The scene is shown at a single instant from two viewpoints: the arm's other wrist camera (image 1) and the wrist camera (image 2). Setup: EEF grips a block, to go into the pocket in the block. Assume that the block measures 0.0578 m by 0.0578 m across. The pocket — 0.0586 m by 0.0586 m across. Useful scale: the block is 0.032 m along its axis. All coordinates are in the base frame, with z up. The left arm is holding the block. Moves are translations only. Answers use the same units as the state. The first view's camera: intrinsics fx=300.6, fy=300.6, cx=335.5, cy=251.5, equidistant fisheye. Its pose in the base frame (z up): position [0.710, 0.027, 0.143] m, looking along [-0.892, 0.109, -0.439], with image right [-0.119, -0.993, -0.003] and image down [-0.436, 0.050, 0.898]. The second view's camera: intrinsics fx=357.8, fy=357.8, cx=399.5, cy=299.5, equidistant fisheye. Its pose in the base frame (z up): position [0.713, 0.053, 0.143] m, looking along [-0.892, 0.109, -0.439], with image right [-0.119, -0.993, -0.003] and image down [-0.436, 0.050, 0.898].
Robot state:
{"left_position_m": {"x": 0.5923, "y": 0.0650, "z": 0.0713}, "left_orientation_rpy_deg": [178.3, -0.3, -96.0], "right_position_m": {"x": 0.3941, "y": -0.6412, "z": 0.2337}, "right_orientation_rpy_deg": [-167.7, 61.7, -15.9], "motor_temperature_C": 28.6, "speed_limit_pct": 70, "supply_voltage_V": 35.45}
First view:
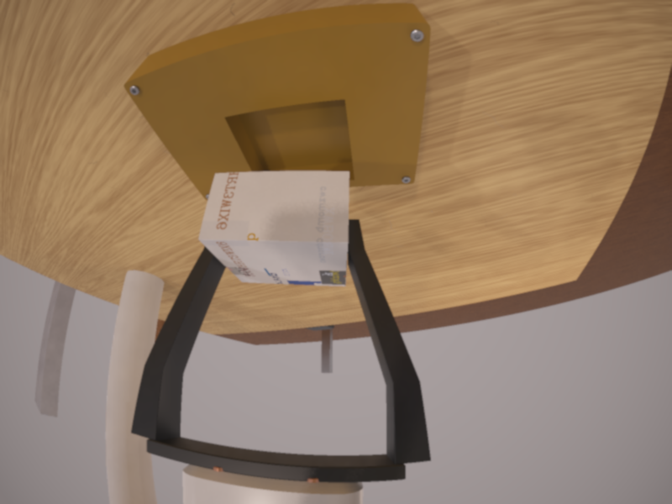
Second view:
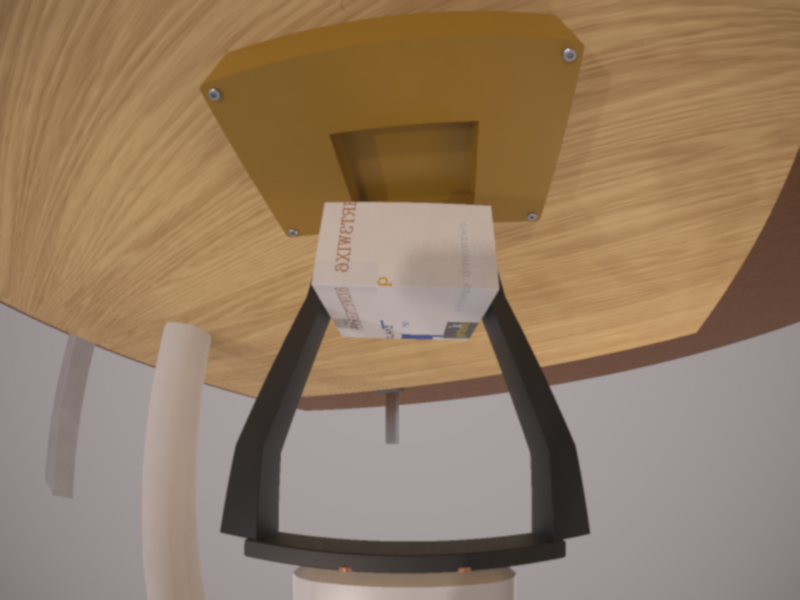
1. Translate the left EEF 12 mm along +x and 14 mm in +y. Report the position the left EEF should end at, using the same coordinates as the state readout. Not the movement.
{"x": 0.6043, "y": 0.0790, "z": 0.0713}
